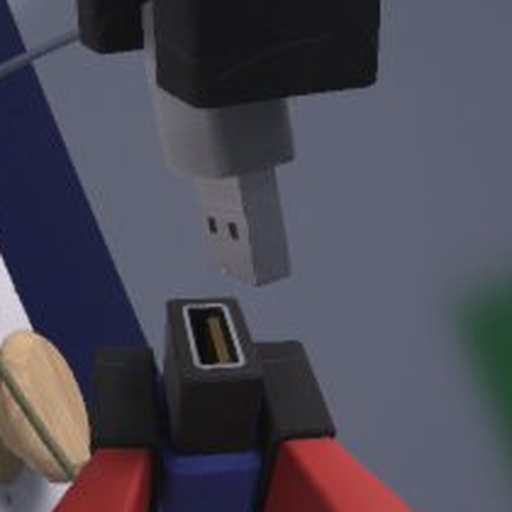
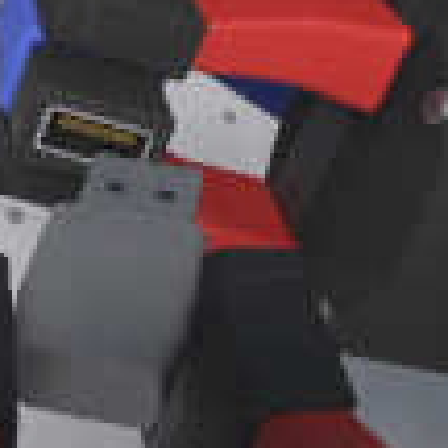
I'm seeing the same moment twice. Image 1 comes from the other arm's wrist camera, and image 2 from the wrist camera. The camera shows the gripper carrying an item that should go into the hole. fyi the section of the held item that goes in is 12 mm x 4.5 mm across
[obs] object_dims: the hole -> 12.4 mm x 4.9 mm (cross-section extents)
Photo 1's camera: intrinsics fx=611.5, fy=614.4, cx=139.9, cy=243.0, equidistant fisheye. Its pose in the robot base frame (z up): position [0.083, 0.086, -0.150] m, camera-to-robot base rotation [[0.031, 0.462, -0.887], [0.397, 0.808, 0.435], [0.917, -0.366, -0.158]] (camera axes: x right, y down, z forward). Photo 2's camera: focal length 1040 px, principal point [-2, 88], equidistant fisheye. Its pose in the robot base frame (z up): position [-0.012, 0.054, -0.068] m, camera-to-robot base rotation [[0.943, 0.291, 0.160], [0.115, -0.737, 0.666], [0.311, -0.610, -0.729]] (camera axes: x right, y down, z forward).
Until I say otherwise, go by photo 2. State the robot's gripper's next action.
Tilt the item's back end 19° right, pivoting on its tip. Roll it 17° clockwise, as seen from its back end. Move the item 0.0049 m left. Then push it straight in.
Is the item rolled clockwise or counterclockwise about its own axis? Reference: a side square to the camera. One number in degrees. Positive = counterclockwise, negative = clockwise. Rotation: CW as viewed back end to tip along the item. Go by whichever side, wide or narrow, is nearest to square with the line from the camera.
9
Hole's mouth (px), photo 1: [212, 334]
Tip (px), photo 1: [248, 271]
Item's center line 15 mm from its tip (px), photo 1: [224, 139]
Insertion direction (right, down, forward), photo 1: [-0.01, 0.89, 0.46]
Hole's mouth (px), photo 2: [95, 140]
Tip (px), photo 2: [148, 176]
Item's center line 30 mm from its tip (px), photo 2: [86, 374]
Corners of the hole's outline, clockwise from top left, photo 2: [52, 109], [150, 135], [135, 170], [39, 144]
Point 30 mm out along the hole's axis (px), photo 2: [127, 290]
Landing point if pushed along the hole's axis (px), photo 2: [134, 128]
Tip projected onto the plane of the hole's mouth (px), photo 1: [239, 351]
